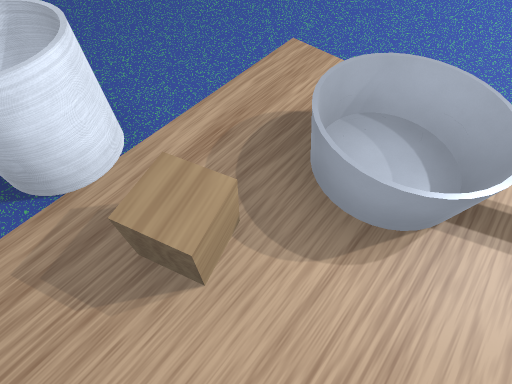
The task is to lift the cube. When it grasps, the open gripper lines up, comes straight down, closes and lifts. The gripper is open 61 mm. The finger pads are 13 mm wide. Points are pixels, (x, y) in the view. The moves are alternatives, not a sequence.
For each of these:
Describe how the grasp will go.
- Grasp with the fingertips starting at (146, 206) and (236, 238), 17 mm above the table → It's held firmly, and lifts cleanly.
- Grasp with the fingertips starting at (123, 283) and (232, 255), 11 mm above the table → It slips out as the fingers close.
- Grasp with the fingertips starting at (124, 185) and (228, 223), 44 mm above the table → It's held firmly, and lifts cleanly.
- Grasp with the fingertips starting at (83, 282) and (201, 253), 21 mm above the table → A finger hits the cube on the way in.
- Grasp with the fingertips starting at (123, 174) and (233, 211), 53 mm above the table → The fingers miss it, and close on air.
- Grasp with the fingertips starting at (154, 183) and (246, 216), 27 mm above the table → It's held firmly, and lifts cleanly.
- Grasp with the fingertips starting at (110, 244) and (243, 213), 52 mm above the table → The fingers miss it, and close on air.
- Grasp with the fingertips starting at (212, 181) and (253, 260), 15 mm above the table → It slips out as the fingers close.
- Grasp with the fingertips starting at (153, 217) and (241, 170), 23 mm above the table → A finger hits the cube on the way in.
